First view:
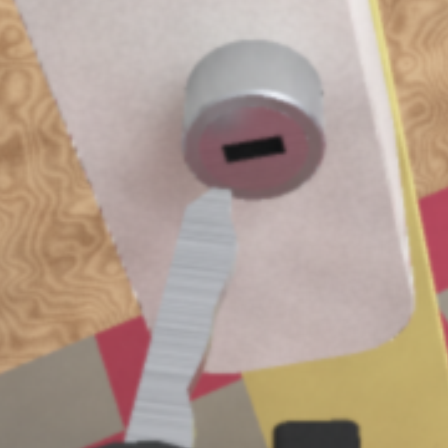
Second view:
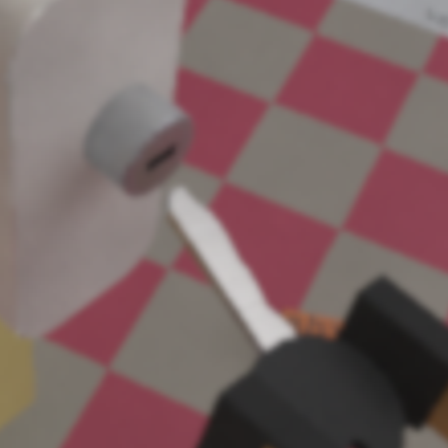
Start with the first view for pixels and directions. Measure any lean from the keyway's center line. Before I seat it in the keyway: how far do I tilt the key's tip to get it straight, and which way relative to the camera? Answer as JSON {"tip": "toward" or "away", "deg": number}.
{"tip": "away", "deg": 12}

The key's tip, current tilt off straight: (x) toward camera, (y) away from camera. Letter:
x

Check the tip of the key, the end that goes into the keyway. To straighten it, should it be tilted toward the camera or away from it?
Away from it

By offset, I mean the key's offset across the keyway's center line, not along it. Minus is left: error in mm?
-3.5 mm

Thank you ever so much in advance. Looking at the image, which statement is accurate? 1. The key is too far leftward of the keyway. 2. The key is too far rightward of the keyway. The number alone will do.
1

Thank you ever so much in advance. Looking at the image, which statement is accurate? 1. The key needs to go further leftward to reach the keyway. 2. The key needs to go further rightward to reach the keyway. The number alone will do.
2

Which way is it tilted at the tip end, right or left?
right

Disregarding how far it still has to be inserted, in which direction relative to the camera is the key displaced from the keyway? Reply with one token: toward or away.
away

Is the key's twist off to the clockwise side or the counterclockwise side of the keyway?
clockwise

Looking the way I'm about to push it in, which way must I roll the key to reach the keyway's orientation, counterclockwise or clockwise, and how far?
Counterclockwise, 12°.
